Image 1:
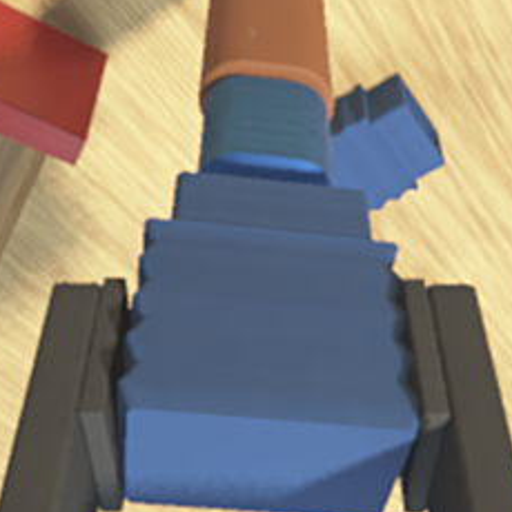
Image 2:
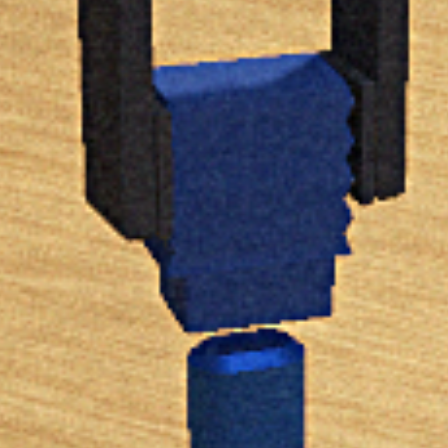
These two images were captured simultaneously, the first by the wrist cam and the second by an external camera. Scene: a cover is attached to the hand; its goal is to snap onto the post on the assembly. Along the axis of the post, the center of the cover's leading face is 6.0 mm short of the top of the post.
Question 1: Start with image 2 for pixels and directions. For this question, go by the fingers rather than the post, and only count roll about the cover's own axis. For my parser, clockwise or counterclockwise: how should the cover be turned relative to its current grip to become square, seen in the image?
counterclockwise
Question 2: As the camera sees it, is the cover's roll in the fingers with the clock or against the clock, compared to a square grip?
with the clock
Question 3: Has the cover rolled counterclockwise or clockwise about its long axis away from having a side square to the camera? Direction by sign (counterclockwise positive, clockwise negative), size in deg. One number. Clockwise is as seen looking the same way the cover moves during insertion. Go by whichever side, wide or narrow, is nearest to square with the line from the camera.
16
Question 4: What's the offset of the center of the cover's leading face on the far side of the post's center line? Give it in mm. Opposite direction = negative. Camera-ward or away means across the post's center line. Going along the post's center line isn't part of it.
0
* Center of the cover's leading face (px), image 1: (264, 232)
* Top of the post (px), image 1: (265, 202)
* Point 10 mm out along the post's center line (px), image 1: (264, 252)
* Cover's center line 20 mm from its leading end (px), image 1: (264, 348)
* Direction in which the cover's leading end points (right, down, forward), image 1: [0.00, -0.72, 0.69]
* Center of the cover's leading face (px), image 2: (245, 305)
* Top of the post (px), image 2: (246, 341)
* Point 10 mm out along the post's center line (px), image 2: (245, 280)
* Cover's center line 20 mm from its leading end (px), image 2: (244, 180)
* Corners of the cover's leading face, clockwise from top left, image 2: (157, 293), (303, 275), (335, 317), (185, 336)
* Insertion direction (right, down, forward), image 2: [-0.01, 0.89, 0.45]
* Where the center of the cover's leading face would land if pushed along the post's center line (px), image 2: (246, 341)
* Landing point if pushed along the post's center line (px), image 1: (265, 202)
